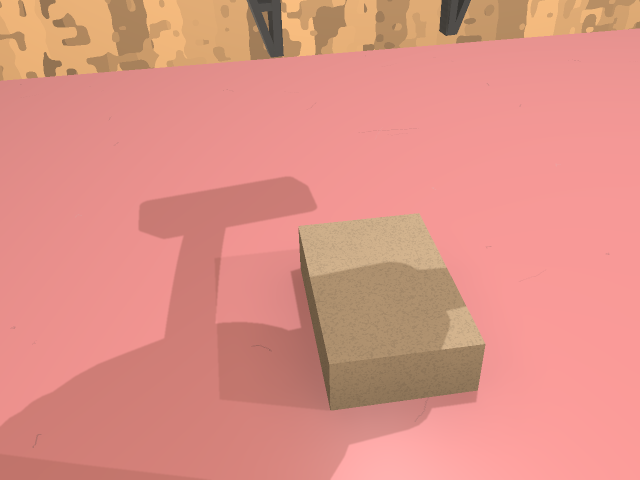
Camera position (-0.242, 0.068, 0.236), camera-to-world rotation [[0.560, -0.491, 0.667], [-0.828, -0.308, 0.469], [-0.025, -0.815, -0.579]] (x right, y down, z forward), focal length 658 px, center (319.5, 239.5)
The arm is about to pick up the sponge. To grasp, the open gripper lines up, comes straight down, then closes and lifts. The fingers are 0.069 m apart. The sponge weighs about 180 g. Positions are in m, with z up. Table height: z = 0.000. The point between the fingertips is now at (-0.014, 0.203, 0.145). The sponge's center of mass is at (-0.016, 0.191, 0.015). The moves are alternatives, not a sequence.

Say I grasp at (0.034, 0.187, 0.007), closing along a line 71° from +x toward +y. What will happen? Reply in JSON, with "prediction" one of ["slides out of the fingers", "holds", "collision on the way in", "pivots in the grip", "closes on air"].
{"prediction": "slides out of the fingers"}

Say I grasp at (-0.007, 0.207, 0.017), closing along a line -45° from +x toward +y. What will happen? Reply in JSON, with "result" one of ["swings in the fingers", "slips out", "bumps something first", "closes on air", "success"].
{"result": "bumps something first"}
